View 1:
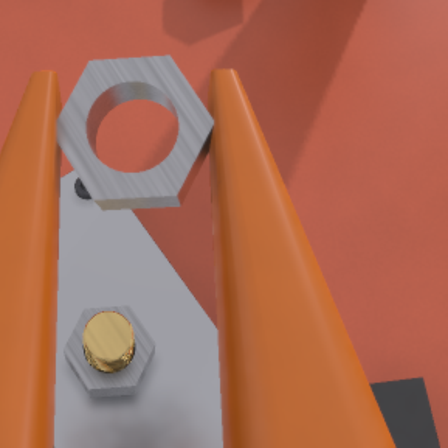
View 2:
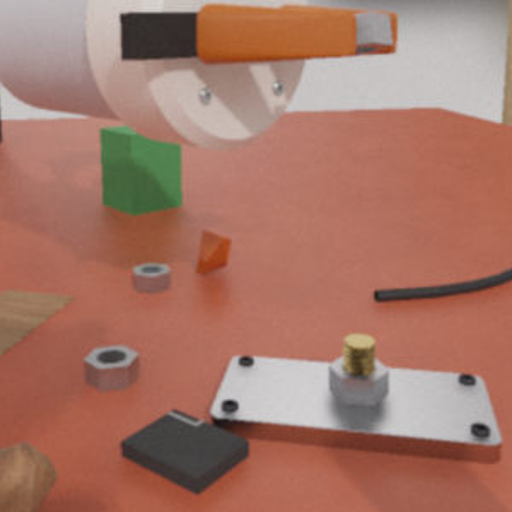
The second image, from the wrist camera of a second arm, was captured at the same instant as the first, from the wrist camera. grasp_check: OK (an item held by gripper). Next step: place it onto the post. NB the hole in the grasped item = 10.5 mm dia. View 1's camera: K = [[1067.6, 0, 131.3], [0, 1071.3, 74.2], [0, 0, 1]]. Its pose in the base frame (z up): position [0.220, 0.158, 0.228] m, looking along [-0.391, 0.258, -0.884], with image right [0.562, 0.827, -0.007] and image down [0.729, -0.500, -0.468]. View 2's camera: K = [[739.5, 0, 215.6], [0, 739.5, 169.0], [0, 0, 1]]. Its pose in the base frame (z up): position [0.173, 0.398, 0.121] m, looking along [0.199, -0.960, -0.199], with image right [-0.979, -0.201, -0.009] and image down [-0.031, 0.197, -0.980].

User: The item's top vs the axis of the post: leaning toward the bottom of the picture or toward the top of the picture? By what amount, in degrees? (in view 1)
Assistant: Down, 13°
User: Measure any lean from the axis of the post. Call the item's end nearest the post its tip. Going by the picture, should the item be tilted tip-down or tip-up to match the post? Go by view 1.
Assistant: tip-down
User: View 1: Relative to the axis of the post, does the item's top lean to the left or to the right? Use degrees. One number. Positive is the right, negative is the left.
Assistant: -5
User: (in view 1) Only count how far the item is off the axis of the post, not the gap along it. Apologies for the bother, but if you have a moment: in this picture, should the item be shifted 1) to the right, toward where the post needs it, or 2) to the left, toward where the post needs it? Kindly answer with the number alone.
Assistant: 2
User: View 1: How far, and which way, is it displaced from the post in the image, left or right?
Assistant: 6.1 mm right
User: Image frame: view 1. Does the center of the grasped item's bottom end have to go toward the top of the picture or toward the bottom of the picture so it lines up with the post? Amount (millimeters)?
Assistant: Down, 0.8 mm
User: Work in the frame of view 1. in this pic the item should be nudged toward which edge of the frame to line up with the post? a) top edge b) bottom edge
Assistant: b
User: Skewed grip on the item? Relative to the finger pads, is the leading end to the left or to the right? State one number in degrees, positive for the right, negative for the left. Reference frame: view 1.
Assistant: 5
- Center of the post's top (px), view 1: [108, 335]
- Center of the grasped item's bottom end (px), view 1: [139, 141]
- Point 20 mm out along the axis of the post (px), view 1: [105, 306]
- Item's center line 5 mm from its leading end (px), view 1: [135, 133]
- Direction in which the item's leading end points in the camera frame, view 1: [0.10, 0.26, 0.96]
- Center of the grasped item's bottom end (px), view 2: [358, 50]
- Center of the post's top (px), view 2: [359, 340]
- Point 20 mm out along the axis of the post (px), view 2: [361, 278]
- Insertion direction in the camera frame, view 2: [0.01, 0.98, 0.20]
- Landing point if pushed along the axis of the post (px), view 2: [350, 347]
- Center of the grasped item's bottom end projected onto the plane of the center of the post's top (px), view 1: [139, 331]
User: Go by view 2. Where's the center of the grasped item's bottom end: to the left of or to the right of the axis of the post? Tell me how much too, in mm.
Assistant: Left, 2.8 mm
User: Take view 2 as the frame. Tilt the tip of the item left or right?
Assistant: Left
